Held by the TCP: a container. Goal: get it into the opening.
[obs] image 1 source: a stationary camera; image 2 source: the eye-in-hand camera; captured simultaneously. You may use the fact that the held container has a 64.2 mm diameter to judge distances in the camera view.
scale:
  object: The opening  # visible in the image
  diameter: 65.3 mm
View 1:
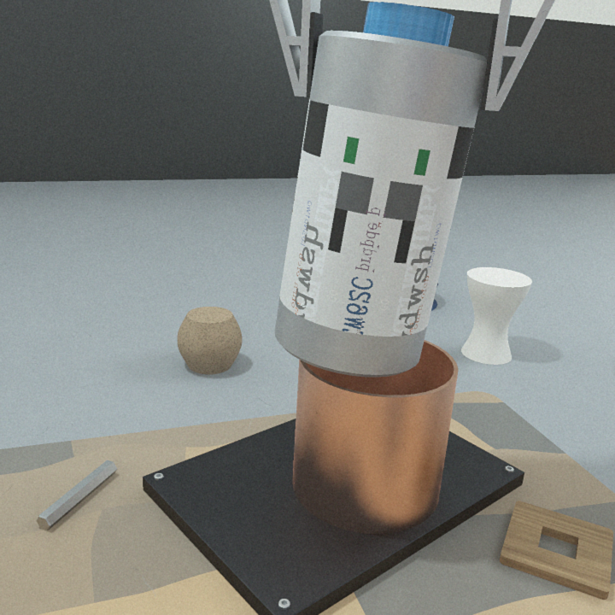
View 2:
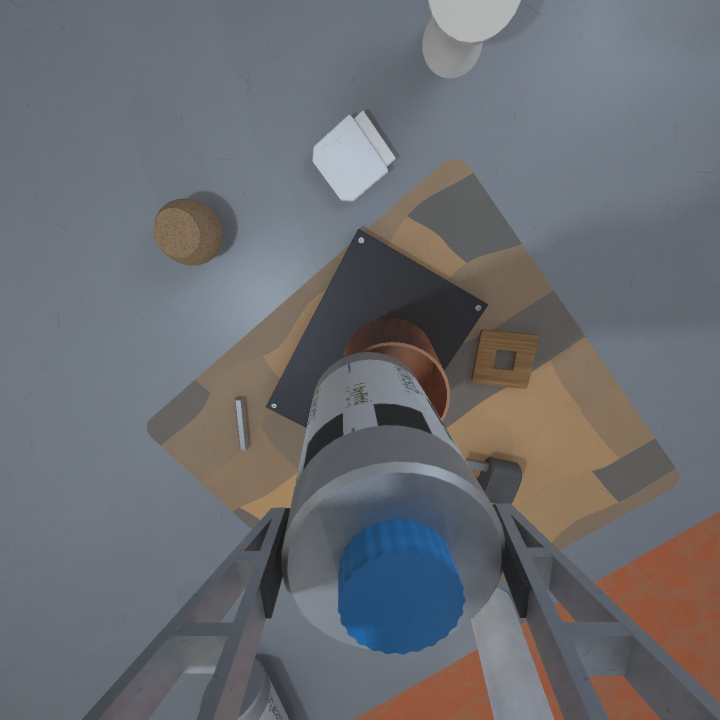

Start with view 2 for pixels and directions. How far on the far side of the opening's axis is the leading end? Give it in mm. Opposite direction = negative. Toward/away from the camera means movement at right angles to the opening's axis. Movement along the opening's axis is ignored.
+2
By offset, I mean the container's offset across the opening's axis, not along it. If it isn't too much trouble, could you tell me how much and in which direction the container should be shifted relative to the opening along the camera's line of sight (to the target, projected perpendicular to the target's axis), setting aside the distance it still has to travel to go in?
2 mm toward the camera
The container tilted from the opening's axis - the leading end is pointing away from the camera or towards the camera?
away
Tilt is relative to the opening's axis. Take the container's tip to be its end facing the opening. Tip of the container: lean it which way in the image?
Right
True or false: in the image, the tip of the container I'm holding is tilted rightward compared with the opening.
False
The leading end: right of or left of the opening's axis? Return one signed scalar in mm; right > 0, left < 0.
-14
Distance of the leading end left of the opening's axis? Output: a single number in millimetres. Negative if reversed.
+14
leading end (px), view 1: (346, 345)
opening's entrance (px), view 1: (378, 359)
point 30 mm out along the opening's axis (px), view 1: (384, 294)
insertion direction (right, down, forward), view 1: [-0.05, 0.93, 0.35]
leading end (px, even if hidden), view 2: (367, 404)
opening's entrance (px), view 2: (391, 398)
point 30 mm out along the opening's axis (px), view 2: (393, 421)
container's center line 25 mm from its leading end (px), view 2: (370, 421)
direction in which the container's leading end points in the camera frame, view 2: [-0.04, -0.26, 0.96]
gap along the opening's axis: 4 mm
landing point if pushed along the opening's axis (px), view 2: (367, 401)
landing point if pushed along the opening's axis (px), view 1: (345, 354)
